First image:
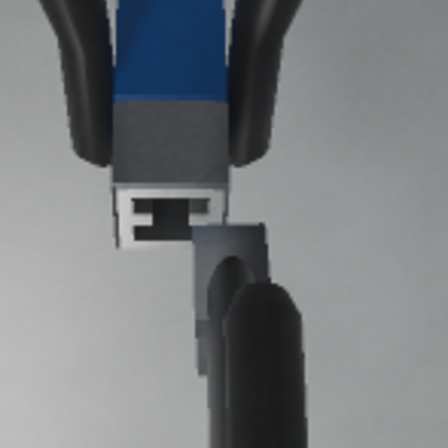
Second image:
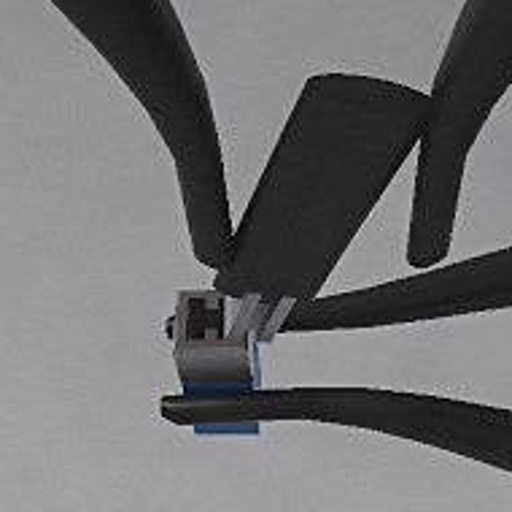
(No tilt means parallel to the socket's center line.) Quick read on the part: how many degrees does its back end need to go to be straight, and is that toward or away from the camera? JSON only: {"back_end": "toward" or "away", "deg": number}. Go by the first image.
{"back_end": "away", "deg": 17.5}

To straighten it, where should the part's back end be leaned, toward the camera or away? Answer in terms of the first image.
It should be leaned away from the camera.

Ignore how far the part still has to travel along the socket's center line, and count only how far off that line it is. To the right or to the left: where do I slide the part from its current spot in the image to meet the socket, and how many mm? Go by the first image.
To the left, 4 mm

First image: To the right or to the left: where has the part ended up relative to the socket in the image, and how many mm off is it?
To the right, 4 mm

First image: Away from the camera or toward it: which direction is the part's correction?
Away from the camera.
